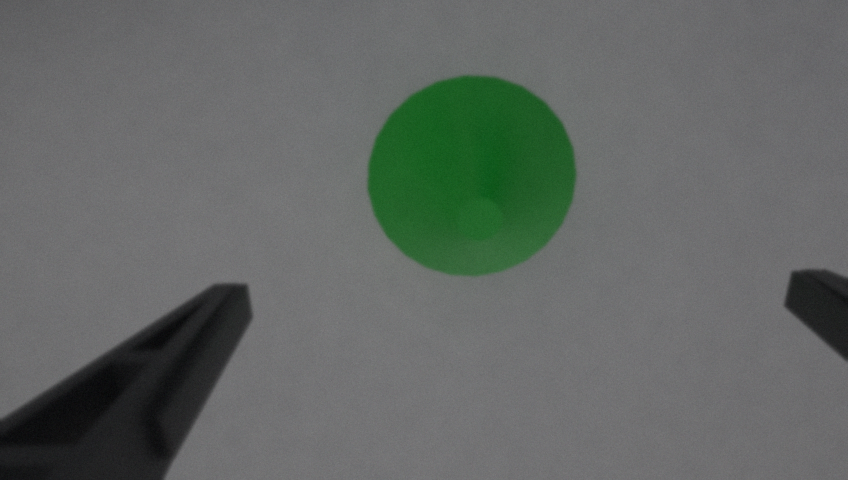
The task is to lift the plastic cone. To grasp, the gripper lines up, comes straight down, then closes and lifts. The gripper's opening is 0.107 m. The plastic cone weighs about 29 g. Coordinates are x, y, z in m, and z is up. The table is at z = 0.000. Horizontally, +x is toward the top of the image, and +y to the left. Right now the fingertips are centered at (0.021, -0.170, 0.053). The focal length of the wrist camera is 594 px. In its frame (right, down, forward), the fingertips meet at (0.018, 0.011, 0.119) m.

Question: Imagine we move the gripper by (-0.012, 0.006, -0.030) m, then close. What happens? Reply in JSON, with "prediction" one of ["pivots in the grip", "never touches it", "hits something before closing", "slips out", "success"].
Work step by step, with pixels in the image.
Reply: Open fingertips: (264, 287) and (683, 277)
Their height above the table: 0.023 m
Way in: clear.
Between the pads: nothing. They close 0.005 m to the side of it.
Answer: {"prediction": "never touches it"}

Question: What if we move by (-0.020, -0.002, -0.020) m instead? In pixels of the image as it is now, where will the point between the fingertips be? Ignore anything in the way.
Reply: (507, 329)

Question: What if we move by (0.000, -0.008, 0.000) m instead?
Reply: (554, 294)

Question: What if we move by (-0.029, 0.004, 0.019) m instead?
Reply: (499, 476)
